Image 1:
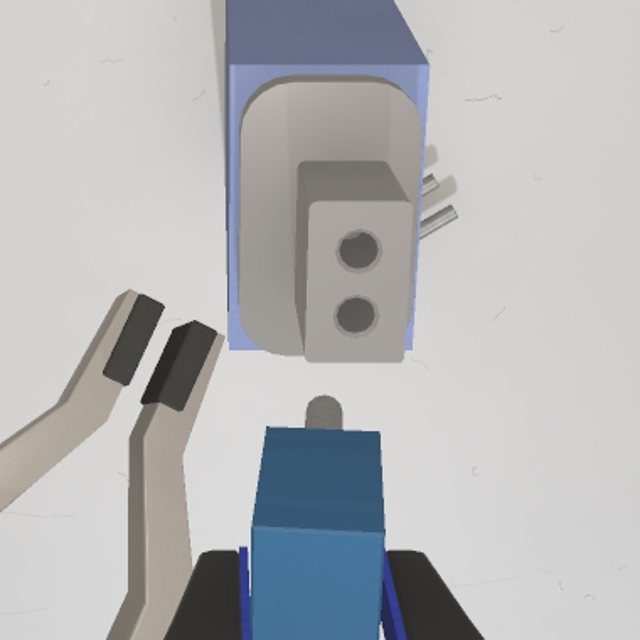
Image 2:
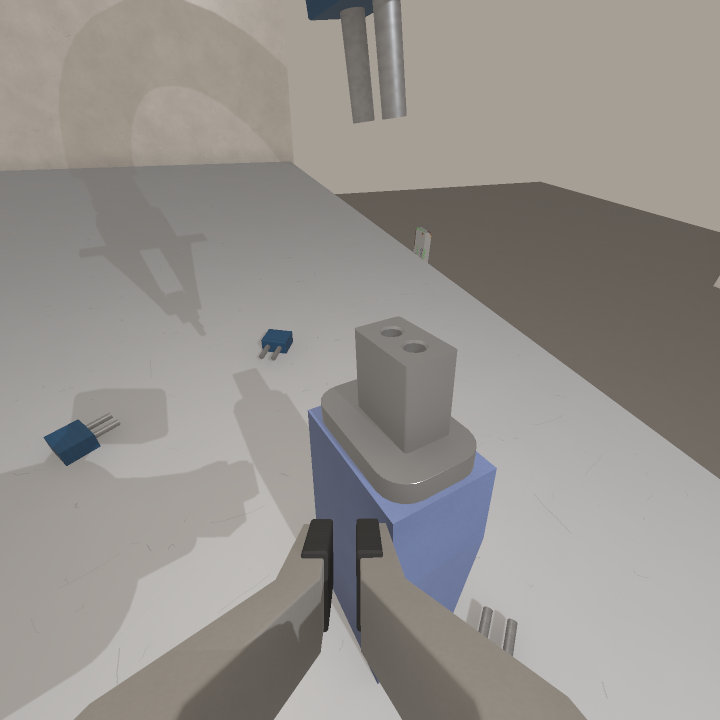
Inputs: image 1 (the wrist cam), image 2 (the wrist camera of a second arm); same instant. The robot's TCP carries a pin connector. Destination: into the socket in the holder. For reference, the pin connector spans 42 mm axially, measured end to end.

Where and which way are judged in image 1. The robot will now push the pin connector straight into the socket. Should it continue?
Not yet. Swing the pin connector's rear end 6 degrees to the right, pivoting on its tip. Move the pin connector 0.011 m to the right and 0.002 m nearer to the camera. Then slide it straight in.

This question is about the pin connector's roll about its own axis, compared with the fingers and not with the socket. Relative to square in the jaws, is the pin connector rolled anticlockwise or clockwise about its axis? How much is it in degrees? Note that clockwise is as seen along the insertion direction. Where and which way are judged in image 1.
0 degrees
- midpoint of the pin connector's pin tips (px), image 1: [322, 452]
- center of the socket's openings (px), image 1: [357, 284]
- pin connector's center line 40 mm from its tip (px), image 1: [314, 630]
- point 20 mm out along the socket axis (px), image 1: [371, 325]
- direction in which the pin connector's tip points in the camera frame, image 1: [0.10, -0.35, 0.93]
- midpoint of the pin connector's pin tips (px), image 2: [378, 120]
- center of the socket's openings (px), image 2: [402, 338]
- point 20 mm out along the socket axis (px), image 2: [403, 273]
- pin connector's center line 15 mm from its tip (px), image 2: [370, 25]
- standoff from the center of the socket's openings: 0.055 m
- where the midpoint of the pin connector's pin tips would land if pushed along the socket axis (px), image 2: [381, 353]
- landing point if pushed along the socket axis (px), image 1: [296, 309]
